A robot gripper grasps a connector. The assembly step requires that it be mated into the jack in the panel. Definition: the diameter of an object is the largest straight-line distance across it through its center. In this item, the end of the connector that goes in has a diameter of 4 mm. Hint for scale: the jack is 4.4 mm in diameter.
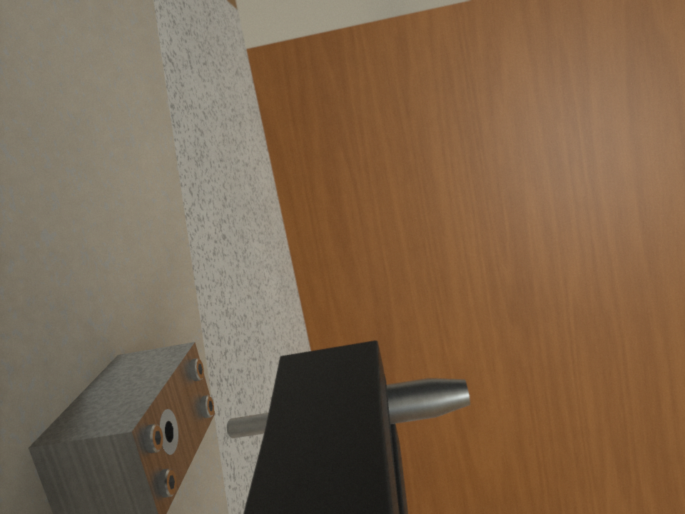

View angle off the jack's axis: 66.6 degrees
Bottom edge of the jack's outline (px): x=169, y=442
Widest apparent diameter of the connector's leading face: 14 px
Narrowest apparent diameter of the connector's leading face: 4 px
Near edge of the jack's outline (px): x=164, y=432
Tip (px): x=228, y=428
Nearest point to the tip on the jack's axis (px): x=227, y=422
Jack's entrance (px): x=169, y=431
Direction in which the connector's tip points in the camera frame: [-0.98, 0.18, 0.10]
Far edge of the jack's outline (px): x=173, y=431
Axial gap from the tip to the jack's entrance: 12.5 mm
